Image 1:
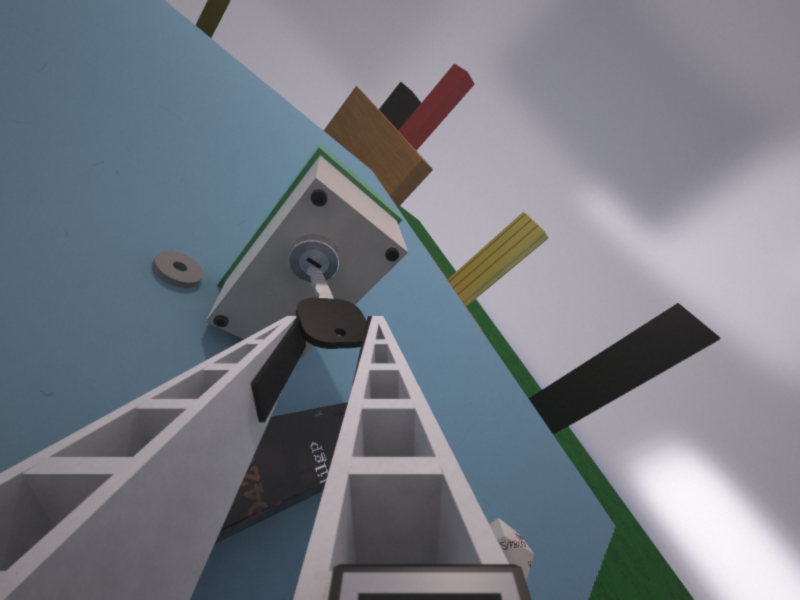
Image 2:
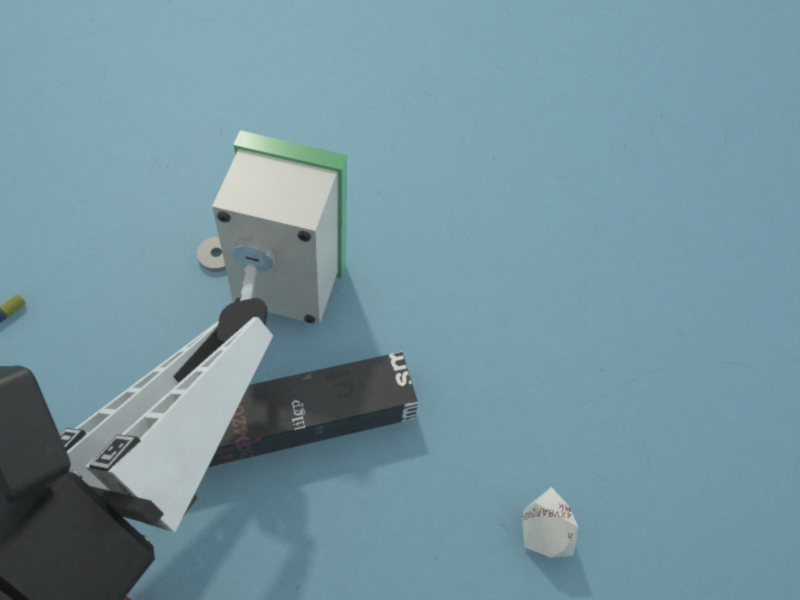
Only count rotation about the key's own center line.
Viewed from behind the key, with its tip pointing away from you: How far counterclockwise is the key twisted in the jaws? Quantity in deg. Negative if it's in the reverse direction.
-23
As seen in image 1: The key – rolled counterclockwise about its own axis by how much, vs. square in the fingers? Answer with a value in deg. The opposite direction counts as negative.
-23
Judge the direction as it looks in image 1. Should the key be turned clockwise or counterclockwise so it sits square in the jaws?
Counterclockwise
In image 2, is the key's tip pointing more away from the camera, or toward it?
Away
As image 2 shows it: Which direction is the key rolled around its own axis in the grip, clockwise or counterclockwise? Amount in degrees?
Clockwise, 23°
